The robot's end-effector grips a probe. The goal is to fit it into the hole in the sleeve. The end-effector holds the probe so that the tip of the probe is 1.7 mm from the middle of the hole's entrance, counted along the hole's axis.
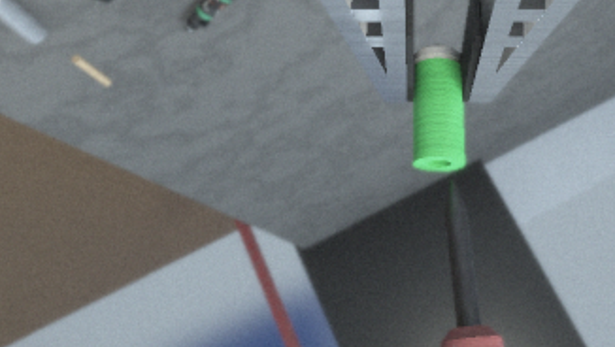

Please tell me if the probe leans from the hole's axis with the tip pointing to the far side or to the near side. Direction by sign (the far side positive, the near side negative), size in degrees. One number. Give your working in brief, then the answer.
If it were straight, the probe would be seen about 75° from end-on
It's seen about 72° from end-on
Its back end leans 75 - 72 = 3° to the near side, so its tip points to the far side
=> 3

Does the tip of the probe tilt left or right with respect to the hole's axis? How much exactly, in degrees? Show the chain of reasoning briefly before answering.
Tip at (451, 180)
30 mm back along its center line: (471, 343)
If it were straight, that would be at (455, 344)
The difference has a component of 15.3 px right
At about 5.67 px/mm, that's 15.3 / 5.67 = 2.7 mm
Its back end leans asin(2.7 / 30) = 5° that way, so its tip points left
=> 5 deg left

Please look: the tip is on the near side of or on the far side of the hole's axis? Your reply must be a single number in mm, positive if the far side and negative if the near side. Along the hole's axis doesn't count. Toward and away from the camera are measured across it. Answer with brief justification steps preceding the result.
Tip at (451, 180), hole at (439, 163)
Gap along the axis ≈ 1.7 mm
Pushed straight in, it lands at (451, 172)
Its miss has a component of 8.3 px to the far side
Scale that way ≈ 1.45 px/mm
Offset = 8.3 / 1.45 = 5.7 mm
=> 5.7

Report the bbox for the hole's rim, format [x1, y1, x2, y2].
[426, 160, 451, 167]

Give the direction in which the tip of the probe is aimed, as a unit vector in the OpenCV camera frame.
[-0.09, -0.88, 0.46]

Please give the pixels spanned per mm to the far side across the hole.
1.5
